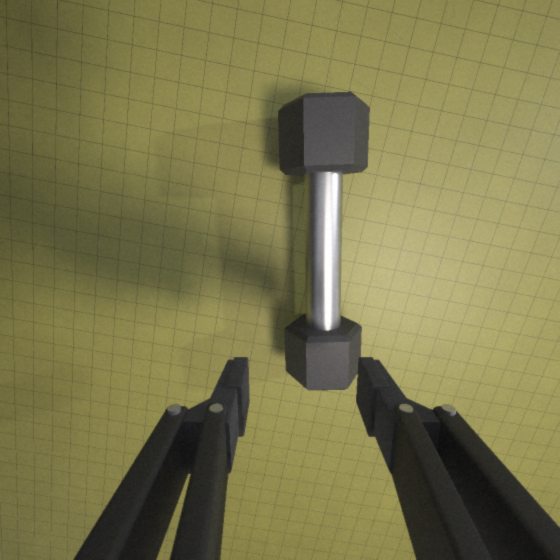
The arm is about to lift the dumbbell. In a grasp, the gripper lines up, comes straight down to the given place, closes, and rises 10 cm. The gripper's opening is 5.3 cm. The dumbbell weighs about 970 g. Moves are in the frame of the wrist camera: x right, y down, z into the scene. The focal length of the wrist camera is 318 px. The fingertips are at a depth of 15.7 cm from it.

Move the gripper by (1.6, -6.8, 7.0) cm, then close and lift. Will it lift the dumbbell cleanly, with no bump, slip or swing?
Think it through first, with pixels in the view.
Open fingertips: (281, 253) and (356, 253)
Their height above the table: 0.8 cm
Way in: clear.
The fingers overlap it by 2.8 cm from their tips.
Width at the pads: 2.4 cm
Once gripped, the pads press on it head-on.
Weight: about 970 g
Center of mass: (323, 253), 0.3 cm horizontally from the middle of where it's gripped
The pads can hold that.
Answer: Yes.

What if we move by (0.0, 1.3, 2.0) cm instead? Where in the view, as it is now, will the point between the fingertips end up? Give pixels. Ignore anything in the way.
(300, 391)

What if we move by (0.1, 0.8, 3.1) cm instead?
(301, 376)

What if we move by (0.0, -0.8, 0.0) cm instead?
(302, 363)

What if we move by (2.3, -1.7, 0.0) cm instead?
(349, 345)

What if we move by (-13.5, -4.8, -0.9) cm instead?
(14, 281)

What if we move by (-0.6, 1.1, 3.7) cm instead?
(289, 379)

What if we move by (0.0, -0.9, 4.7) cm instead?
(297, 343)

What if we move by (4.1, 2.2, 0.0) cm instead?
(386, 424)
